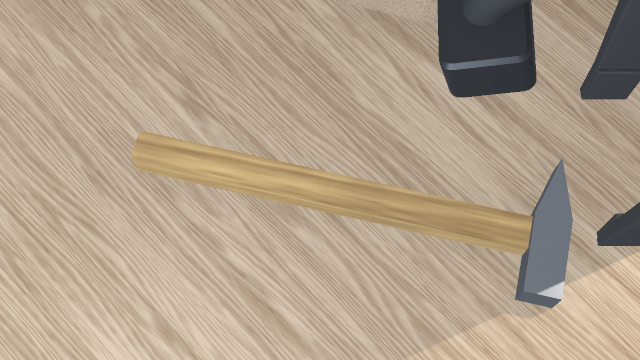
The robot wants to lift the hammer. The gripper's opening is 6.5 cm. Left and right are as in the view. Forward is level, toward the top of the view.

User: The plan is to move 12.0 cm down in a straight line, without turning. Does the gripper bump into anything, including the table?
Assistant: No
